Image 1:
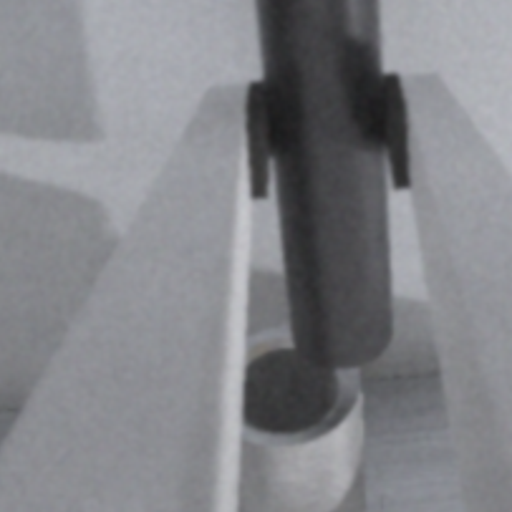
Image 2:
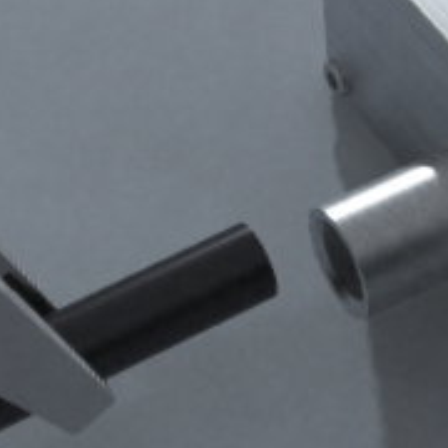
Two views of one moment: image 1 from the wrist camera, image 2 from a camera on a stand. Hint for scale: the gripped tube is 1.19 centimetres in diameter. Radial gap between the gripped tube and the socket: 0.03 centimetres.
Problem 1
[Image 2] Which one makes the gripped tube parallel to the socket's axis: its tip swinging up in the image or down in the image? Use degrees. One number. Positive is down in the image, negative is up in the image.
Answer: 1
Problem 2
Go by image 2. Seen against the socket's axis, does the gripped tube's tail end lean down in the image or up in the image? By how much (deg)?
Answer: 1 degree down
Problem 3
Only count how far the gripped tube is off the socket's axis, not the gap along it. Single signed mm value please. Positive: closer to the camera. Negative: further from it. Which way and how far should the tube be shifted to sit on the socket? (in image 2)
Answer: 4.5
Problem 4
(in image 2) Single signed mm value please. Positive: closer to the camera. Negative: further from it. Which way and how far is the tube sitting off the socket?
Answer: -4.5
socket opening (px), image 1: (286, 384)
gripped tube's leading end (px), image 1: (342, 328)
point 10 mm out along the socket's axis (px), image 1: (281, 332)
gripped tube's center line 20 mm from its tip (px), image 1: (333, 210)
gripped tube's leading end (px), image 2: (257, 259)
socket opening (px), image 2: (338, 263)
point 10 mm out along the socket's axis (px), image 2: (277, 291)
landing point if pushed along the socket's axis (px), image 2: (314, 233)
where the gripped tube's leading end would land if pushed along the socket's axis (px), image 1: (345, 378)
